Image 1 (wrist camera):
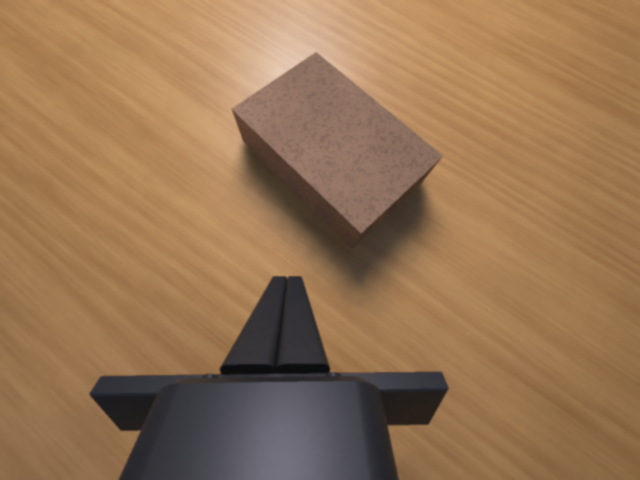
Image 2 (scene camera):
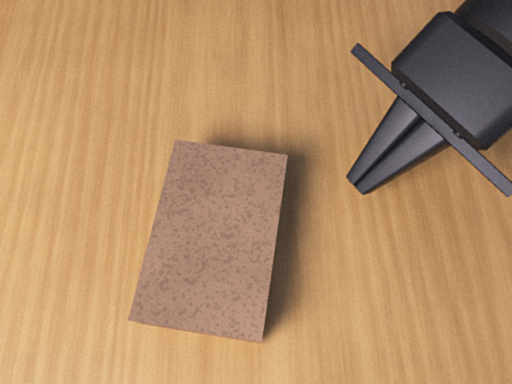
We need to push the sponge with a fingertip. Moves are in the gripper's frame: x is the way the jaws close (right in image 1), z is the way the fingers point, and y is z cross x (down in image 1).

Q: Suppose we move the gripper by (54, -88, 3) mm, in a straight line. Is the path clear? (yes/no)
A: yes

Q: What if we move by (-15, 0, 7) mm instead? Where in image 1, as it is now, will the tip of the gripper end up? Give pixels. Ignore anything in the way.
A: (257, 278)

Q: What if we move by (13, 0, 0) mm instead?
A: (316, 289)

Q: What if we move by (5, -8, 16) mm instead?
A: (298, 256)
